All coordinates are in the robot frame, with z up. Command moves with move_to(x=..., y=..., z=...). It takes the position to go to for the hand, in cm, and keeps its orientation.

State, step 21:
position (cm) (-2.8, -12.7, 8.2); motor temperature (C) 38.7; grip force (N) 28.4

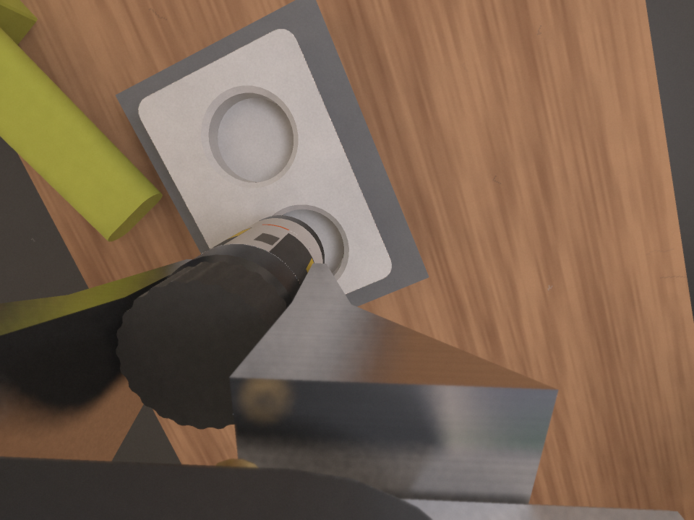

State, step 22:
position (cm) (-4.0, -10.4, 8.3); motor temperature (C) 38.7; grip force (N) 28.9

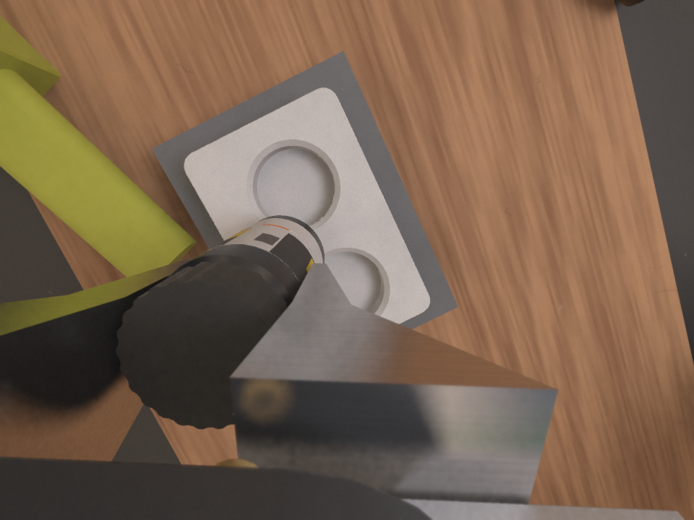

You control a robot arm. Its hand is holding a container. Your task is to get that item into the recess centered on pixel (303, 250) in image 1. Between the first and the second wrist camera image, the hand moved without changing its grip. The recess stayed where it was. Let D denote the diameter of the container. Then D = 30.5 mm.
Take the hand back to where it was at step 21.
move_to(x=-2.8, y=-12.7, z=8.2)
